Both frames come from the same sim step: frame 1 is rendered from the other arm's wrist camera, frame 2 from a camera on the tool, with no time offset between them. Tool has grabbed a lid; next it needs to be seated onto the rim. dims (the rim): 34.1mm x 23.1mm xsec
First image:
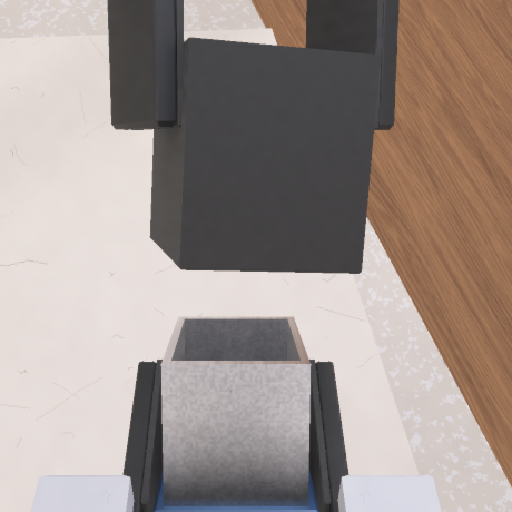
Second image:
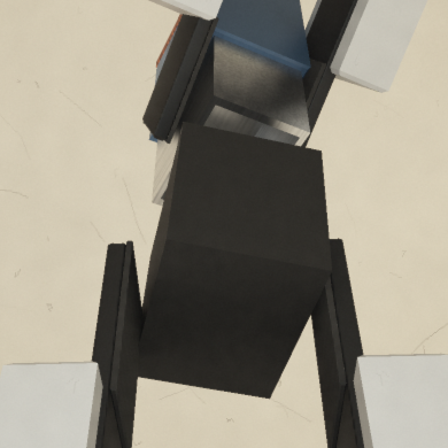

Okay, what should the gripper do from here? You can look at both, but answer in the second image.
Tilt the lid's rear end 2.9° right, pivoting on its leading end. Turn it 12.8° clockwise, as seen from its rear end. Move the lid 3.3 mm to the far side. Then guide it straight on.

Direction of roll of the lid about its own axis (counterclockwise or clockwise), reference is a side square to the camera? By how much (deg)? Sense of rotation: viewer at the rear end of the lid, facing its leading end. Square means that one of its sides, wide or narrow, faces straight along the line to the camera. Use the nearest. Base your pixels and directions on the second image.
Clockwise, 11.0°

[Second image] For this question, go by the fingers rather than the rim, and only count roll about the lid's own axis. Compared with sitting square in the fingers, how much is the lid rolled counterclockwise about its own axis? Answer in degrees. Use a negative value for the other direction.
-13.8
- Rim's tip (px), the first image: [235, 337]
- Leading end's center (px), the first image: [242, 254]
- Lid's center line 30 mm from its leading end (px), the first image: [253, 70]
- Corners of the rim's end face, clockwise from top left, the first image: [178, 316], [293, 316], [310, 364], [161, 364]
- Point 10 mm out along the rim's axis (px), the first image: [235, 281]
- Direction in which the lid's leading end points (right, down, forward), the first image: [-0.05, 0.98, 0.18]
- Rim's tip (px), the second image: [227, 169]
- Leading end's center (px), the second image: [230, 206]
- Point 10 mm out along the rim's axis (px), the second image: [228, 199]
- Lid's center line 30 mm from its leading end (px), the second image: [223, 322]
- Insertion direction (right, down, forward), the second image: [-0.01, -0.67, 0.74]
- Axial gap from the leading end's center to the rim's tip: 15.2 mm
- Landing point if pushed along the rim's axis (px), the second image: [229, 158]
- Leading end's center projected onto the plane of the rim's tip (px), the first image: [242, 341]
